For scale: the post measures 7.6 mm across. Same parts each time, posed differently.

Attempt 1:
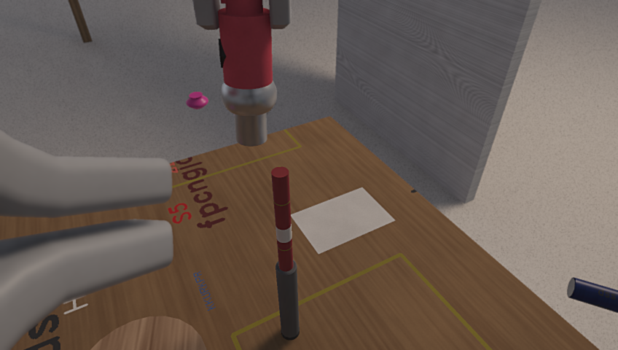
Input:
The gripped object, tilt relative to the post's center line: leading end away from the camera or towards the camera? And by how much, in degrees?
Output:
5° towards

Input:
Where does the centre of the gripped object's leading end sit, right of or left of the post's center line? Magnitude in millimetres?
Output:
10.2 mm left

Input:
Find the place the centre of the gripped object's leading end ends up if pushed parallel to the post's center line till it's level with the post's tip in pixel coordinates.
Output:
[256, 182]

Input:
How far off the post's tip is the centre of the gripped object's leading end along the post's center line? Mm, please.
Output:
21.7 mm

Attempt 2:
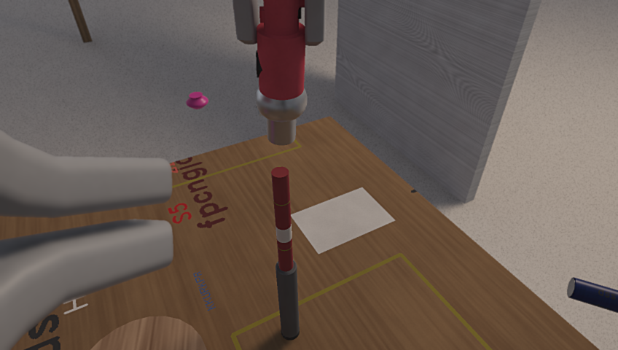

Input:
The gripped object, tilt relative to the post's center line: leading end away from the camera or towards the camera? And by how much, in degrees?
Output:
4° away

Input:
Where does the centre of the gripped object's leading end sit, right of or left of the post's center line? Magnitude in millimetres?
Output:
1.5 mm right

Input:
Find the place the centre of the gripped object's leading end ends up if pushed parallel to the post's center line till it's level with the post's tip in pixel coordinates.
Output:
[283, 164]

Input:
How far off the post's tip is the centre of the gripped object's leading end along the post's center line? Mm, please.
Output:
14.6 mm

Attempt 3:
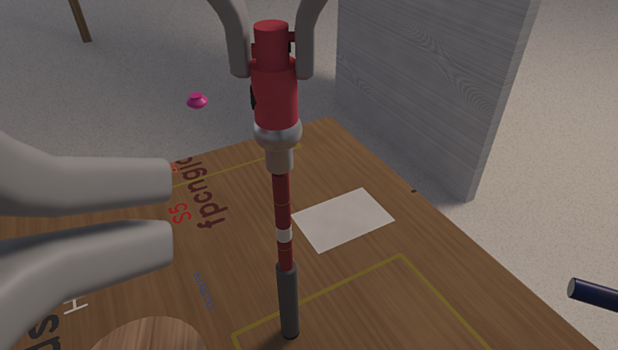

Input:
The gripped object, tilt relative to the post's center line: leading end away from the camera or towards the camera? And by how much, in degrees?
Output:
0°

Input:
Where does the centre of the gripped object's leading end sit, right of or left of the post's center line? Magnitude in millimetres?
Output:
0.0 mm

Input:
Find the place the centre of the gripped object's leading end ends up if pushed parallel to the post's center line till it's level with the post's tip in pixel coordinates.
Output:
[280, 171]

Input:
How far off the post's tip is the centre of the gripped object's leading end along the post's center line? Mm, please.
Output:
3.0 mm

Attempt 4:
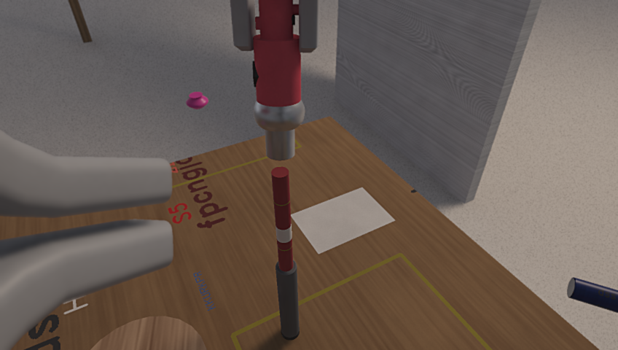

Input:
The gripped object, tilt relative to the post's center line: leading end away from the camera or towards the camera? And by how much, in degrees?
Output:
10° towards

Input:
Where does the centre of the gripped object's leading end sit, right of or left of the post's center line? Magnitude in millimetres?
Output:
0.7 mm right

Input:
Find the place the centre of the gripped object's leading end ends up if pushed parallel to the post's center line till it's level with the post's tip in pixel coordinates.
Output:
[281, 174]

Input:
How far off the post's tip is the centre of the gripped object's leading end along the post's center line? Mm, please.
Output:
10.8 mm

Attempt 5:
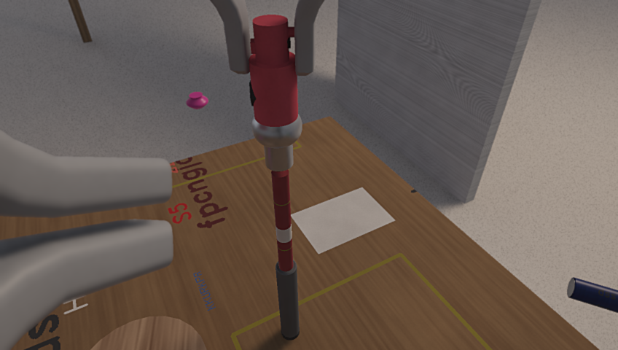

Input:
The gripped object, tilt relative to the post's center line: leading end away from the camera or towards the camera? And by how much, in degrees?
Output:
0°

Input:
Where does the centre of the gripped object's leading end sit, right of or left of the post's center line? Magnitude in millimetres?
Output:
0.0 mm

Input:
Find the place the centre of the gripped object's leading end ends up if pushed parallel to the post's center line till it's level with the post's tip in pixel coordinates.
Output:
[280, 171]

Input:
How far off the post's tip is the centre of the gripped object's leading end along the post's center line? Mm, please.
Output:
4.6 mm

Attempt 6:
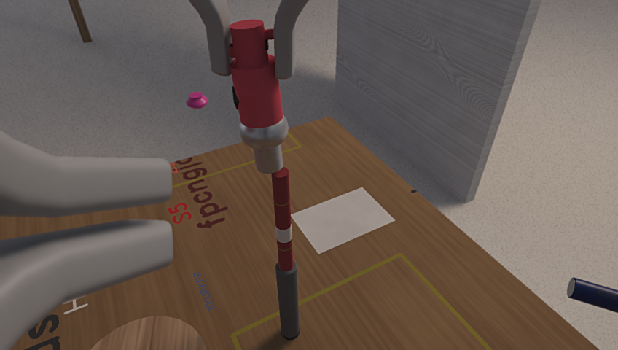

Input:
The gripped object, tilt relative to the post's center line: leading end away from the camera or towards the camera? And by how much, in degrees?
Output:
3° towards

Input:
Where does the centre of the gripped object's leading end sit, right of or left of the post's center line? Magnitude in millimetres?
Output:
4.1 mm left

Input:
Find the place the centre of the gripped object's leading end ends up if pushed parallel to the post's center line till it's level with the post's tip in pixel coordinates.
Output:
[270, 169]

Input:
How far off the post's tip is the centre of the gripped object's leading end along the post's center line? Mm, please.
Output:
2.1 mm

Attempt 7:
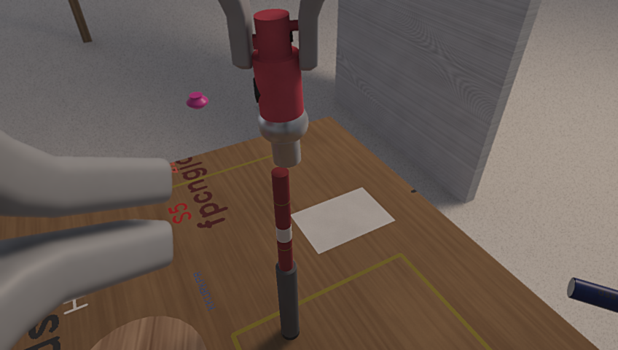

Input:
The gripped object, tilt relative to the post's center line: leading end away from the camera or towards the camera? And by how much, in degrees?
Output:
0°

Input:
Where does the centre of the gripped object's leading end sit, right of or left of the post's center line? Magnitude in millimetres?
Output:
3.4 mm right

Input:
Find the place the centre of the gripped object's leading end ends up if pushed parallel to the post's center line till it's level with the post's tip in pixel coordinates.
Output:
[287, 172]

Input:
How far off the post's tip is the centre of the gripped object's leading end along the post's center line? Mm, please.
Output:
6.7 mm

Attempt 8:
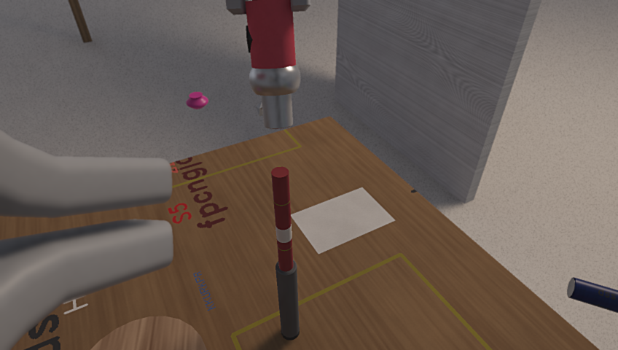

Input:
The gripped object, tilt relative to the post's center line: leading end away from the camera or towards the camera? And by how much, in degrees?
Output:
17° towards

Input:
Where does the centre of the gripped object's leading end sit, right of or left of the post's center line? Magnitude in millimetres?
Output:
0.6 mm right

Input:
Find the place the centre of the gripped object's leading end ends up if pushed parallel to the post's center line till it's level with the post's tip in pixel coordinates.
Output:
[281, 167]

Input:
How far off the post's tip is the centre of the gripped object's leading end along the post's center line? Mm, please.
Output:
21.5 mm
